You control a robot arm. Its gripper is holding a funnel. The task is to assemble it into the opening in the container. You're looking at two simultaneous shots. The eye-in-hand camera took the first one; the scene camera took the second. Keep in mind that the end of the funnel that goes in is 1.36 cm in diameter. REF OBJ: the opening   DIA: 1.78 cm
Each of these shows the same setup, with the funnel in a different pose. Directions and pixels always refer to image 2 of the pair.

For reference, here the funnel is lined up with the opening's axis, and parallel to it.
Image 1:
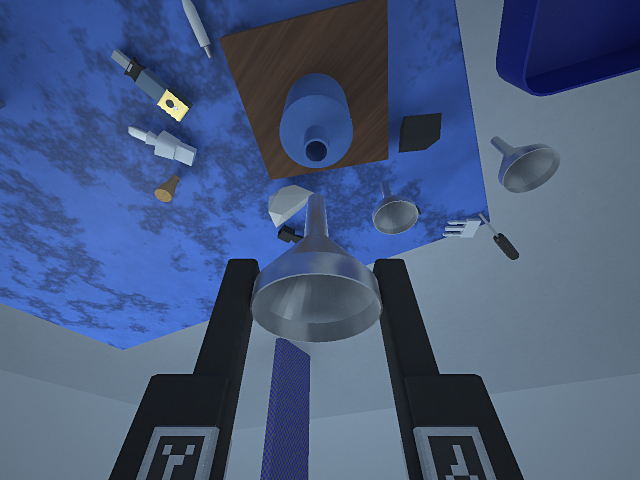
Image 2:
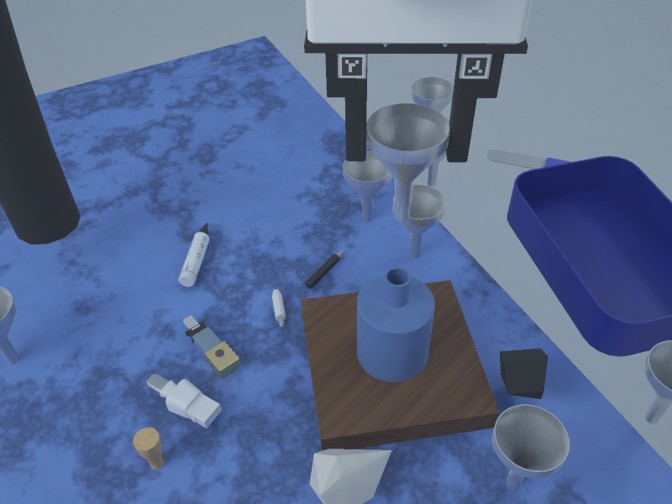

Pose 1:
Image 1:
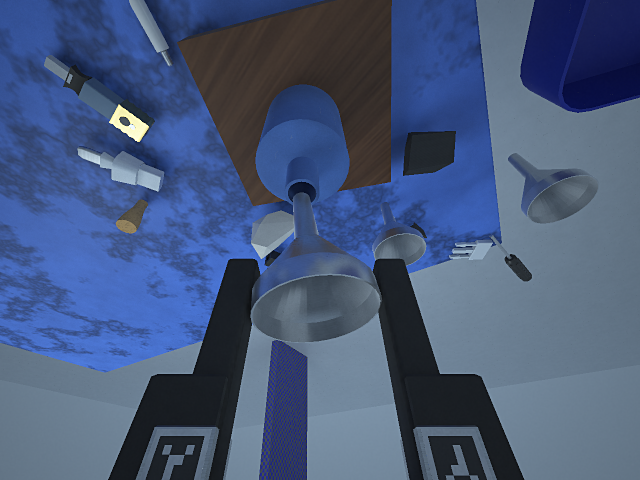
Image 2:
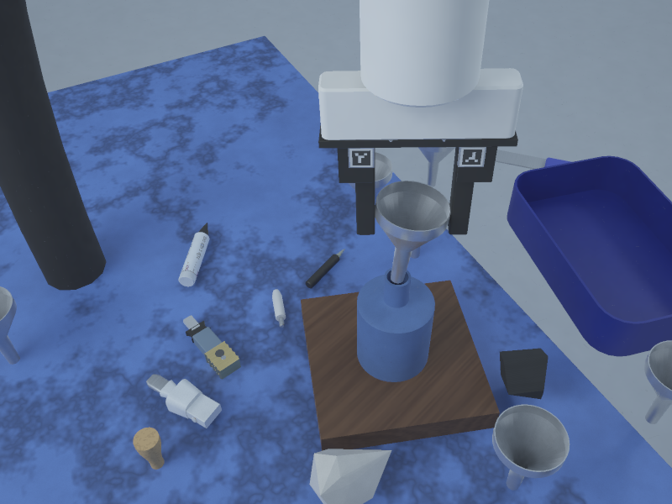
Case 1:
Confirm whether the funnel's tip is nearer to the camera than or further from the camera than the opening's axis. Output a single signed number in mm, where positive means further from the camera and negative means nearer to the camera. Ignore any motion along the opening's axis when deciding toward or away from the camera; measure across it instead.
-3
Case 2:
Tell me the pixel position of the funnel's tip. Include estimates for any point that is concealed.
(397, 278)

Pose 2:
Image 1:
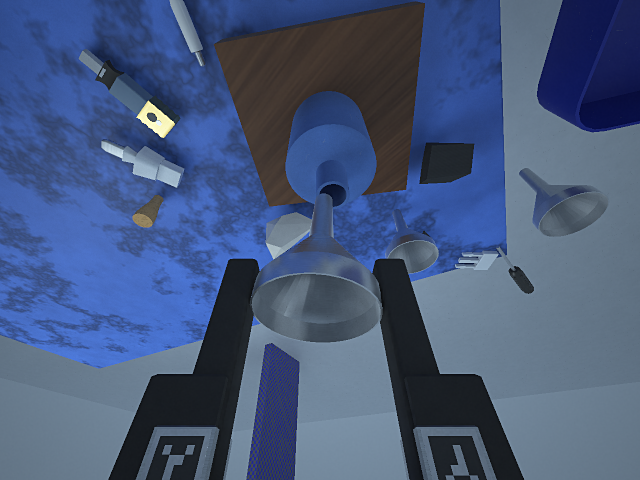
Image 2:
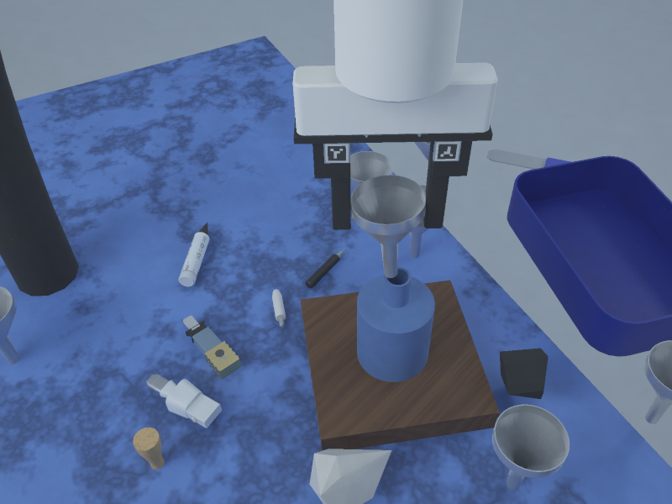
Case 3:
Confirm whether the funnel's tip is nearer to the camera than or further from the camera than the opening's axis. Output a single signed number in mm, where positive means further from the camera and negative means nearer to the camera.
-1
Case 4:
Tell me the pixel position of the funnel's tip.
(390, 273)

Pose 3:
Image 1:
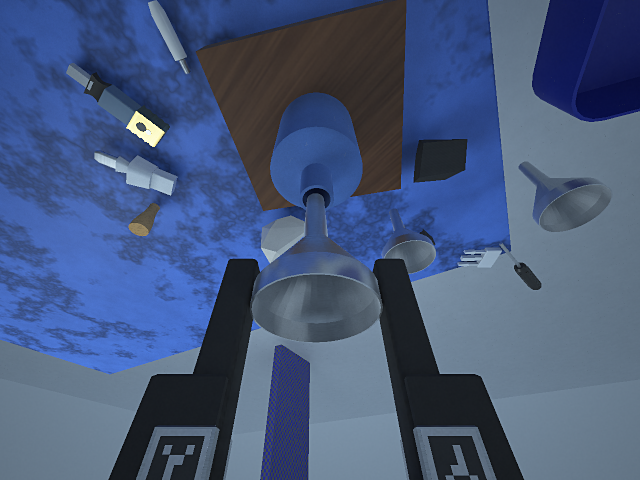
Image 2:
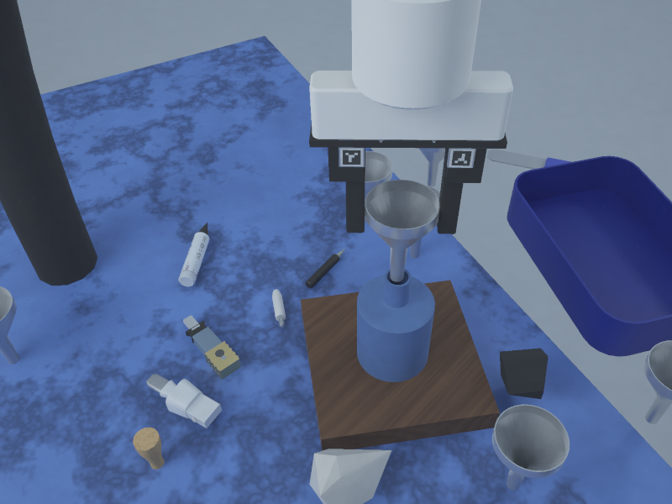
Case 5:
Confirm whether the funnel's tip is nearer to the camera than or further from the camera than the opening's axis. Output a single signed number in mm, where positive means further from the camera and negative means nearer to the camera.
0
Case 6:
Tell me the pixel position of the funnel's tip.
(396, 276)
